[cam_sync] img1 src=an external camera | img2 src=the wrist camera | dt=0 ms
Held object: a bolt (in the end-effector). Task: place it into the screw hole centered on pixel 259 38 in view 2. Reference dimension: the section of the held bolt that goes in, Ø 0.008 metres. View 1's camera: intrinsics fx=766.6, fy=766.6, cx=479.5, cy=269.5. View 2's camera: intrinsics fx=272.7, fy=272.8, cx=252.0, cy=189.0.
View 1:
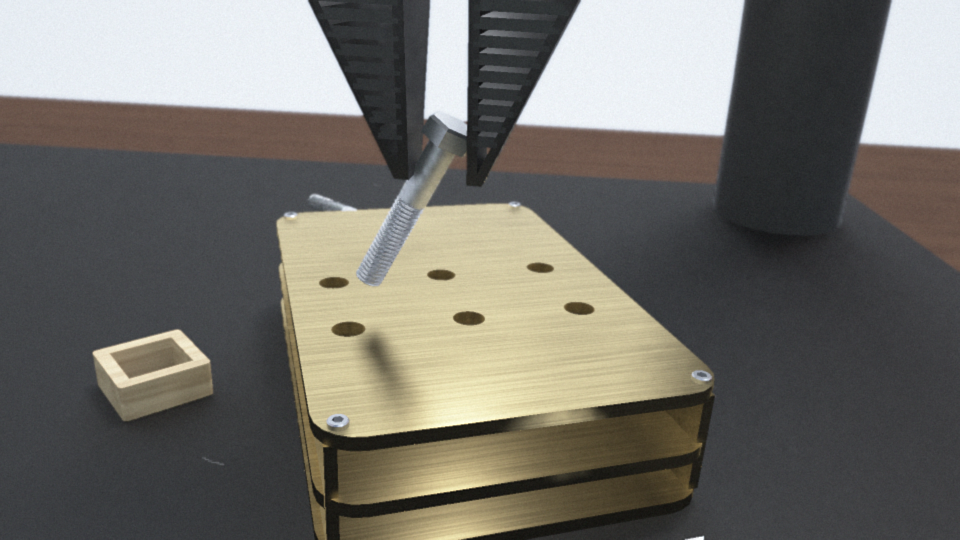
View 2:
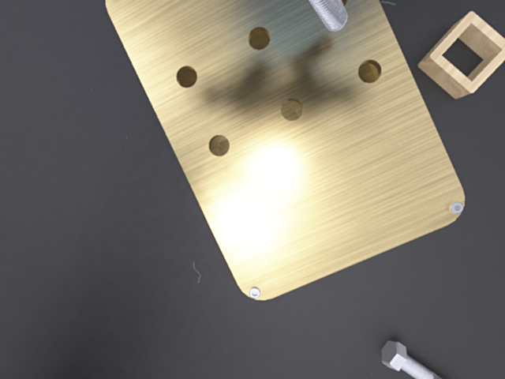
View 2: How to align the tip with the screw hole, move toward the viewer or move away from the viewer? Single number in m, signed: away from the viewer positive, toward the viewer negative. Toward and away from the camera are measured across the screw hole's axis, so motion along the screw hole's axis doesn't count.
-0.0049
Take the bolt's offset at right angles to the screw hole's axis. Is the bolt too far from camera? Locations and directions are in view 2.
Yes
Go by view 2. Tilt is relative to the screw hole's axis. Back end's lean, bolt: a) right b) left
b
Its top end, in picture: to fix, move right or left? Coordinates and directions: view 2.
right
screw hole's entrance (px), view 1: [468, 318]
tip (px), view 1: [368, 278]
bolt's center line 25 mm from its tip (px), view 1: [408, 207]
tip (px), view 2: [336, 20]
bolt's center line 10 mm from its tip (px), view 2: [328, 6]
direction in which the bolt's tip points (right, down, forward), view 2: [0.53, -0.04, 0.85]
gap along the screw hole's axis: 0.0094 m
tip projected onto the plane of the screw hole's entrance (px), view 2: [331, 33]
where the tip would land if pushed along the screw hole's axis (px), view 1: [368, 308]
